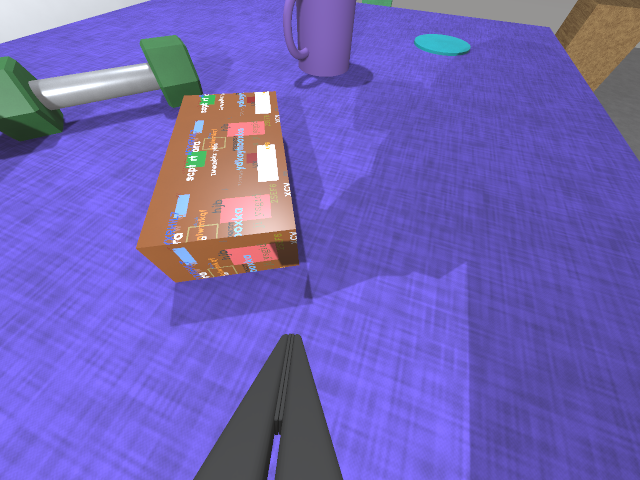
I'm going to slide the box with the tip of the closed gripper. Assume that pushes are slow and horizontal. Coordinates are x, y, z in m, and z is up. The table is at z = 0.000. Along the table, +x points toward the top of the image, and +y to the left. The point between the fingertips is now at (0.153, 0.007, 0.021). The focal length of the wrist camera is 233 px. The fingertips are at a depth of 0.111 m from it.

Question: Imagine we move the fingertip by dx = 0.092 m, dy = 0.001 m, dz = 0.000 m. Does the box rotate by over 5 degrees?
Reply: Yes
